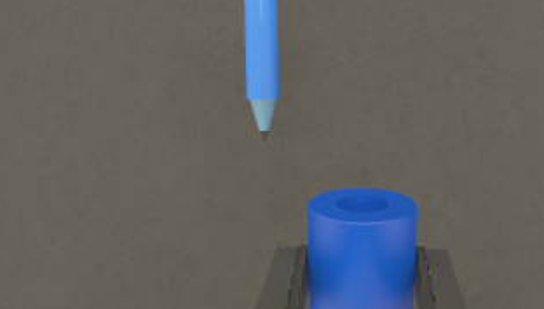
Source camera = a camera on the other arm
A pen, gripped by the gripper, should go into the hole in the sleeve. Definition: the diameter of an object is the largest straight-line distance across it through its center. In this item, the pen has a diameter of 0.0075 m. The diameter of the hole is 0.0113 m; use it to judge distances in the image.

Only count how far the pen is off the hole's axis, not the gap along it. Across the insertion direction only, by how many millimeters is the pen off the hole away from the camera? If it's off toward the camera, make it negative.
+17.8 mm
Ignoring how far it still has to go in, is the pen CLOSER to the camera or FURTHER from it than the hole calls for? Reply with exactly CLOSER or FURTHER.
FURTHER
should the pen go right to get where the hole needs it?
yes
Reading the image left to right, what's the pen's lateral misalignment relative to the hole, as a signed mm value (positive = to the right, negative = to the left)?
-21.9 mm
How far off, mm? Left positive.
21.9 mm
